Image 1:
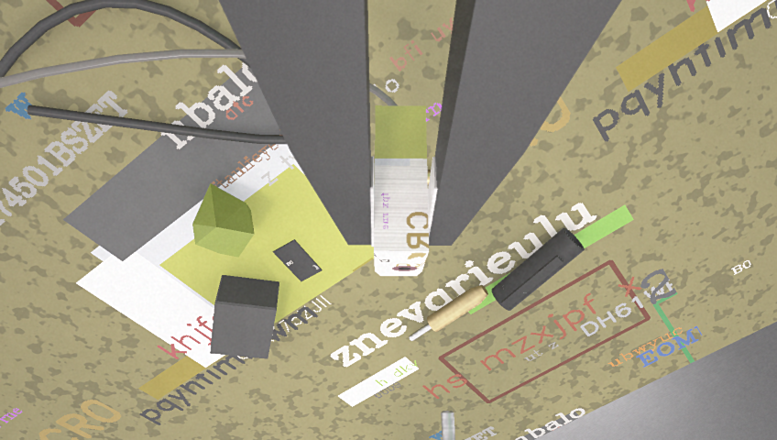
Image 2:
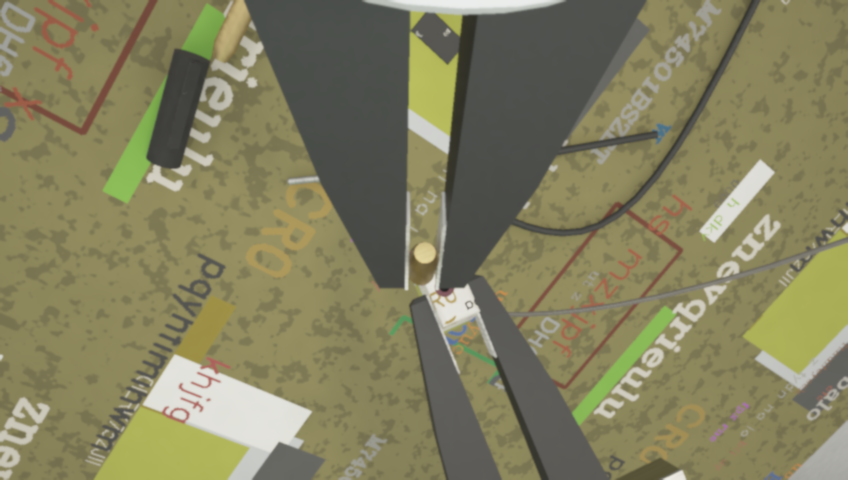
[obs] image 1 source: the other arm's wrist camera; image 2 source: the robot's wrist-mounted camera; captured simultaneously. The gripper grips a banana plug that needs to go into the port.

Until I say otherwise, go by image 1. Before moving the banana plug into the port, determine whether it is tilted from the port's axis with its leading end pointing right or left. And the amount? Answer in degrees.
1° left
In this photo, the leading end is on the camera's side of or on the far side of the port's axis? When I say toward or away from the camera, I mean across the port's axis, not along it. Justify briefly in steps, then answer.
Leading end at (447, 410), port at (404, 268)
Gap along the axis ≈ 44.2 mm
Pushed straight in, it lands at (443, 268)
Its miss has a component of 0.6 px away from the camera
Scale that way ≈ 0.65 px/mm
Offset = 0.6 / 0.65 = 0.9 mm
So: far side
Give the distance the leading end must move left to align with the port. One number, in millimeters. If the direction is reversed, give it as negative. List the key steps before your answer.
Leading end at (447, 410), port at (404, 268)
Gap along the axis ≈ 44.2 mm
Pushed straight in, it lands at (443, 268)
Its miss has a component of 38.7 px right
Scale that way ≈ 3.04 px/mm
Offset = 38.7 / 3.04 = 12.7 mm
So: 12.7
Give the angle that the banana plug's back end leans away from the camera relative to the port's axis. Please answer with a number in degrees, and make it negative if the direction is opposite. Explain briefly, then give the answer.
If it were straight, the banana plug would be seen about 92° from end-on
It's seen about 90° from end-on
Its back end leans 92 - 90 = 2° towards the camera, so its leading end points away from the camera
So: -2
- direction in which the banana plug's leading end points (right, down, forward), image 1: [-0.02, -0.94, 0.33]
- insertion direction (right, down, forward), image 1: [0.00, -0.95, 0.30]
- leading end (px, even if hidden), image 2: (419, 280)
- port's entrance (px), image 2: (444, 287)
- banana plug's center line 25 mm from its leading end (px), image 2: (421, 268)
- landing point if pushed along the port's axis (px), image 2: (416, 298)
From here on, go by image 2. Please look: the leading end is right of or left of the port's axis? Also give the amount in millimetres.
11.7 mm left
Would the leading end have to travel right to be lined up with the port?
yes
